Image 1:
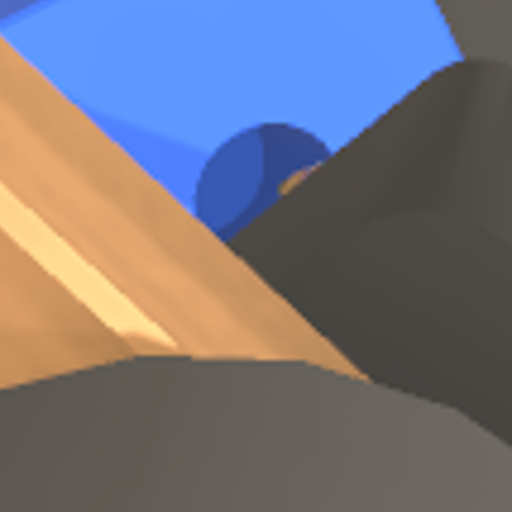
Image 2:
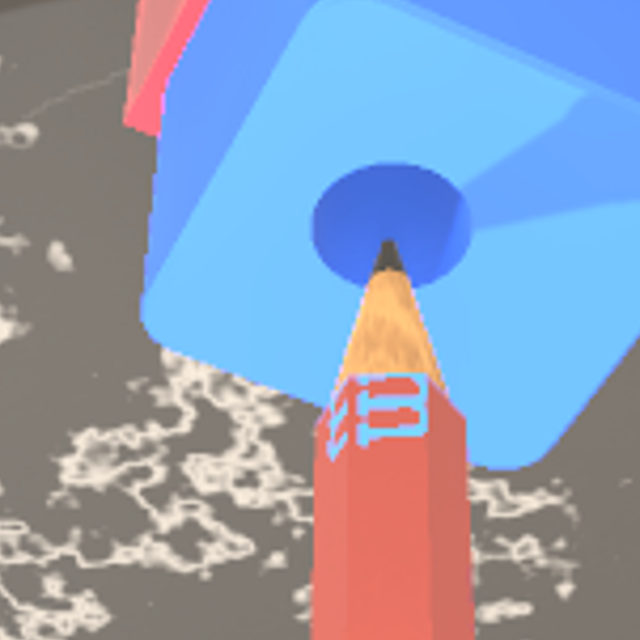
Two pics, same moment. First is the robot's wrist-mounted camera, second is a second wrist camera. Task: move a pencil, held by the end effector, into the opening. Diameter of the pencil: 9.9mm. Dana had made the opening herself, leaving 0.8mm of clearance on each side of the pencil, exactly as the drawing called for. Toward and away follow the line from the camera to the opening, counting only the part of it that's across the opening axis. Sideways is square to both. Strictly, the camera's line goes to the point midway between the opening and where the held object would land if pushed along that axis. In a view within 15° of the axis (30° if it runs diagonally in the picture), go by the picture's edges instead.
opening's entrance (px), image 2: (391,228)
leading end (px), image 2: (388,244)
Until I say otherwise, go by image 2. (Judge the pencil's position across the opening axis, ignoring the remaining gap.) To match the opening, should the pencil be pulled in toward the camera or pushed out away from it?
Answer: Pulled in
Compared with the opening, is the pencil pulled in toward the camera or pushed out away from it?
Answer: Pushed out
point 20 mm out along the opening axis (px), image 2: (393,422)
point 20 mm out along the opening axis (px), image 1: (351,240)
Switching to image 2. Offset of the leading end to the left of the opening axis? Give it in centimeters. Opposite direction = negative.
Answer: 0.02
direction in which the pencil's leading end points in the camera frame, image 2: [0.01, -0.75, 0.66]
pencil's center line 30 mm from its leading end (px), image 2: (392,565)
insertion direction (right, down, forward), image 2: [0.02, -0.72, 0.70]
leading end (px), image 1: (283,188)
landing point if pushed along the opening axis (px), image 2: (388,242)
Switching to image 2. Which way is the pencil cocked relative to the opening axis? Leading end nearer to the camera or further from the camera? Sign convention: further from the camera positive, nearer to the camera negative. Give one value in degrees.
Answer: -3
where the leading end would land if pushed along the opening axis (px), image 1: (282,188)
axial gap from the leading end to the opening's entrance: 0.02 cm
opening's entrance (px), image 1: (270,200)
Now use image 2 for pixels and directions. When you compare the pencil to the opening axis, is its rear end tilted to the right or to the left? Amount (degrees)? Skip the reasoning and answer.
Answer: 0°
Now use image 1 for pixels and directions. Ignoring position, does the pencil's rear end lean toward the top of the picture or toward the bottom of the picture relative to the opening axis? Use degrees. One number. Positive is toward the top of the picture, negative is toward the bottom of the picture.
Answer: 3
